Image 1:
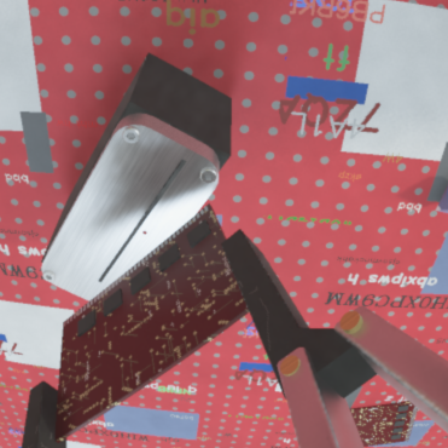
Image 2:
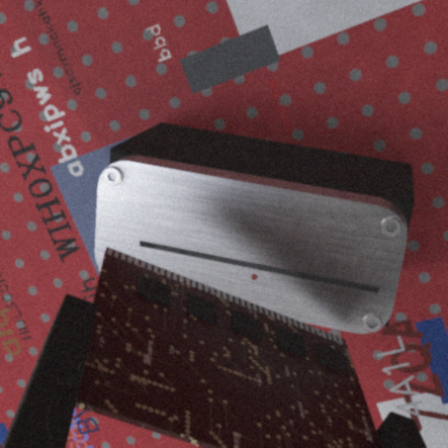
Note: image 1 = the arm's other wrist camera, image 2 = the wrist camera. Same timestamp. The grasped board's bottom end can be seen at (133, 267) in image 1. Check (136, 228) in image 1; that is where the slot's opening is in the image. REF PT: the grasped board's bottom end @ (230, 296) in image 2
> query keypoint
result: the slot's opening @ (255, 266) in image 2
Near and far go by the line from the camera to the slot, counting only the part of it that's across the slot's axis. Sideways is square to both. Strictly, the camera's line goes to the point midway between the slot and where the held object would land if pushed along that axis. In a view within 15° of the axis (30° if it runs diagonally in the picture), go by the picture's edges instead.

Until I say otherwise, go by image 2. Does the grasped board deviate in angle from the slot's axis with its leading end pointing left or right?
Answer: left

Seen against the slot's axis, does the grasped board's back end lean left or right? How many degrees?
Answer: right, 18.3°

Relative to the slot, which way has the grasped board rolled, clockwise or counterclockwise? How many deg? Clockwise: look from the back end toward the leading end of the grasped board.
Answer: clockwise, 20.4°

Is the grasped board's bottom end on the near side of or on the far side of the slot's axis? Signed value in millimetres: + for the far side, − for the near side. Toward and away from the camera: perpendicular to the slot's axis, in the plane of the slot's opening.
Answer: 4.4

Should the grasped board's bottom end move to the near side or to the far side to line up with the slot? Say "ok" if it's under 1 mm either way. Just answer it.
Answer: near side
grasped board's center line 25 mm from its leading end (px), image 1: (137, 305)
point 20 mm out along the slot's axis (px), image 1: (128, 261)
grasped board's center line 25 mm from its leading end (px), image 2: (235, 347)
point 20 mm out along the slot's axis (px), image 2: (242, 291)
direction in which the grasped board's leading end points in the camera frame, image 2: [-0.08, -0.42, 0.91]
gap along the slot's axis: 18.2 mm
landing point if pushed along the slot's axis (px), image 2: (243, 273)
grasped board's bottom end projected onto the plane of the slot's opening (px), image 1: (140, 237)

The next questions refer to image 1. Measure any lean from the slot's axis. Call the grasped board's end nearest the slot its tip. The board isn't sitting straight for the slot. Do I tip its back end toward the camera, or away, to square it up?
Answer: Away

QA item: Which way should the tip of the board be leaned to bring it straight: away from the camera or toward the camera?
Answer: The tip should be leaned 15.2° toward the camera.
